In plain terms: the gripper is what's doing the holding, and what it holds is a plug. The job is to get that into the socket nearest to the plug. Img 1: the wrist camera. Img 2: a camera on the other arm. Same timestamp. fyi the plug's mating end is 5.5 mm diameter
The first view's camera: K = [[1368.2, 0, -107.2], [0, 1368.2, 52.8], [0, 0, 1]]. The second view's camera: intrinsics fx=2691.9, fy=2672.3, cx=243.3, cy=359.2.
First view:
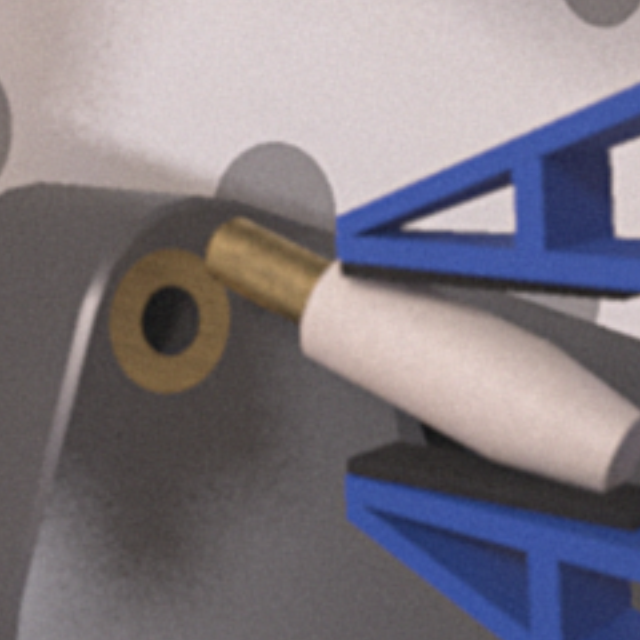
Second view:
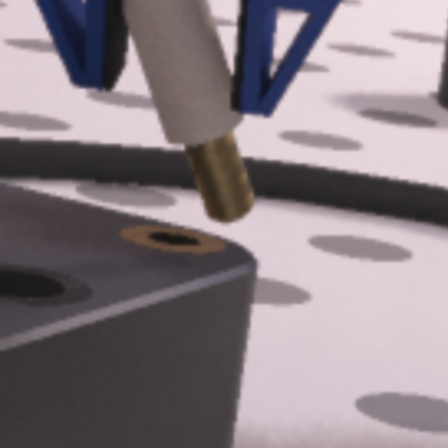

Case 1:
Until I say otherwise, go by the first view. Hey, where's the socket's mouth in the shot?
[170, 320]
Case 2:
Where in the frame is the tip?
[220, 245]
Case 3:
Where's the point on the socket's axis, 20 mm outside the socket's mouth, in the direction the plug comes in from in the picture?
[336, 359]
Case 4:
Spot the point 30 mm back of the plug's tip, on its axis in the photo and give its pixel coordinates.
[585, 434]
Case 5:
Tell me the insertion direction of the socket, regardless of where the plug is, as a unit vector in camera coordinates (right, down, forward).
[-0.39, 0.04, 0.92]
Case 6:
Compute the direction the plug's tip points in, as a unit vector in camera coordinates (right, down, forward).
[-0.63, -0.31, 0.71]
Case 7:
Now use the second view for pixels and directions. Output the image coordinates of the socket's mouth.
[173, 239]
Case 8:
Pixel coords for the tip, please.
[233, 214]
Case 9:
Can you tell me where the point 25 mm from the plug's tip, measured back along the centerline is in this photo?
[166, 8]
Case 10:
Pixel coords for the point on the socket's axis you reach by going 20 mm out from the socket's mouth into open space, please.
[196, 61]
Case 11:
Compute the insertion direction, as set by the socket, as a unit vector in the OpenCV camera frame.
[-0.13, 0.96, 0.26]
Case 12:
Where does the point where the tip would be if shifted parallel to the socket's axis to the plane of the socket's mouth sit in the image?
[227, 252]
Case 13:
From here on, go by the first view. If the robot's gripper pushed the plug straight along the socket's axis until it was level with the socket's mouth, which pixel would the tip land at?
[189, 240]
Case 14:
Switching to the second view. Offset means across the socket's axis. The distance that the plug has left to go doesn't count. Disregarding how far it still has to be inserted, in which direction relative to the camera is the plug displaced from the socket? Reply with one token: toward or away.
toward
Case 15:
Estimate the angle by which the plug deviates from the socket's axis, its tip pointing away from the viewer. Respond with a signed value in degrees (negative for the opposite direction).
15.2
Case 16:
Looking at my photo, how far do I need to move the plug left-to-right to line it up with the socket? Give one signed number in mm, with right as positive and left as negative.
-6.1 mm
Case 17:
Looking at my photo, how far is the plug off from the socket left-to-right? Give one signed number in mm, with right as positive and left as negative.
+6.1 mm
